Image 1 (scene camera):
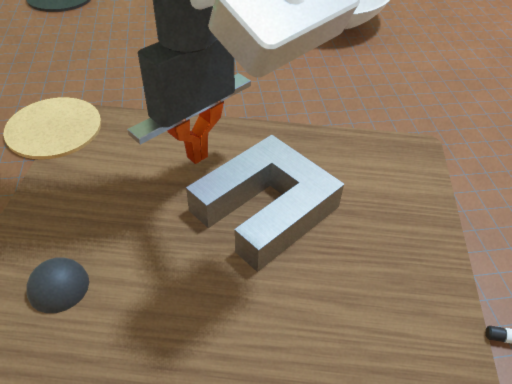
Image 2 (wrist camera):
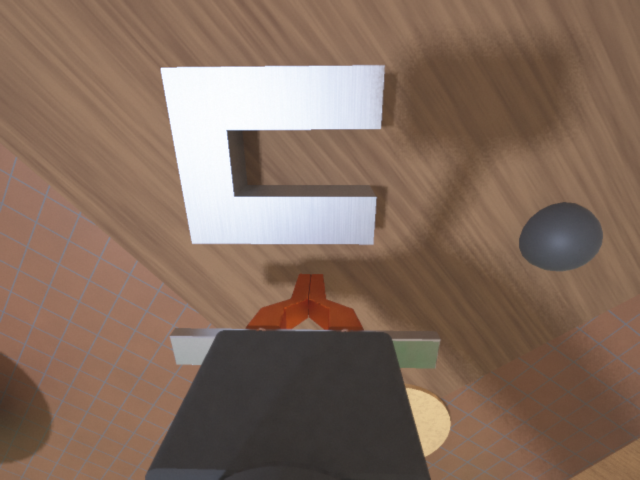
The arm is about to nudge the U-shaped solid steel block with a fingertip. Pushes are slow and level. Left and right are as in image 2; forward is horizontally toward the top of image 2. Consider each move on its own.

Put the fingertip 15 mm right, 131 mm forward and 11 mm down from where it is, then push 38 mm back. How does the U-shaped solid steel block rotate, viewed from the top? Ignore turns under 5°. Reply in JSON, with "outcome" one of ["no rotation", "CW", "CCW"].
{"outcome": "CW"}

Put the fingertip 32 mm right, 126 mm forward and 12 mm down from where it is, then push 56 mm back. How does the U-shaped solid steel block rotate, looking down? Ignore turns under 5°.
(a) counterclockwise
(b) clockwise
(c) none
b

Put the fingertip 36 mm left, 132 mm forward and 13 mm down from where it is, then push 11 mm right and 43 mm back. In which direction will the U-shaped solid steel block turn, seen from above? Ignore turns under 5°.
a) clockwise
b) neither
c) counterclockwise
b

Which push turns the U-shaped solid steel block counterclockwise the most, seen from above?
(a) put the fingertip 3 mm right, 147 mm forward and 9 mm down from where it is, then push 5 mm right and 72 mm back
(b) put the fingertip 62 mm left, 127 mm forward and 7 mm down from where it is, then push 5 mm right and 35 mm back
(b)

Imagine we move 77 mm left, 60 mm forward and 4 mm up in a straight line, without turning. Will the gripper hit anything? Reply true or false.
true

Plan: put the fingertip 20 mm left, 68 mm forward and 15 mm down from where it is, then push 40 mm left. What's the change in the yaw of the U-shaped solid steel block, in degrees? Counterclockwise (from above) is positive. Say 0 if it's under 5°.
0
